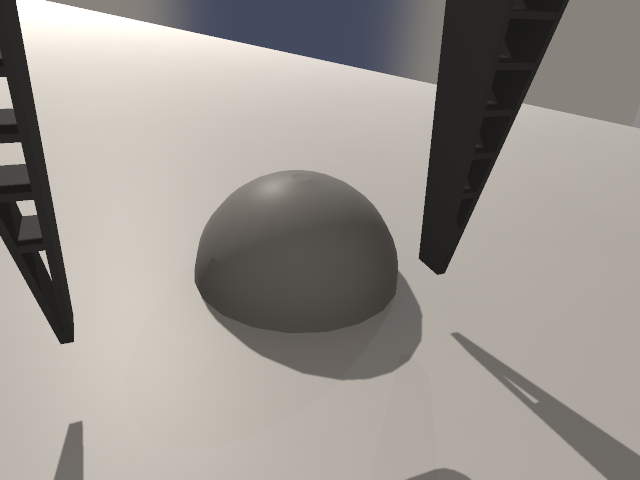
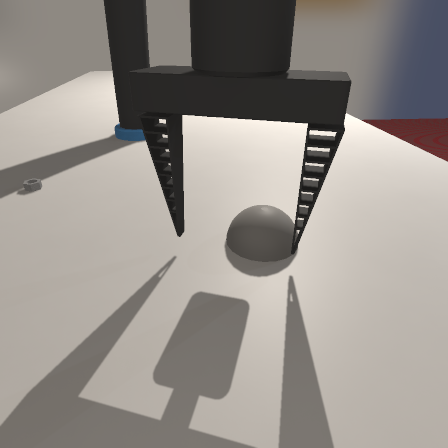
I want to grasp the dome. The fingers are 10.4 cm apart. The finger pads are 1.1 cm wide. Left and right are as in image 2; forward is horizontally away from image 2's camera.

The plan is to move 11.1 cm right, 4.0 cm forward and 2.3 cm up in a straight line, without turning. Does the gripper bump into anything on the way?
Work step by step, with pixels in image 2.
Path of the gripper's tip: [234, 242] to [345, 202]
Height above the table: 1.6 cm to 3.9 cm
After 6.1 cm, a finger hits the dome at [240, 212].
Answer: Yes
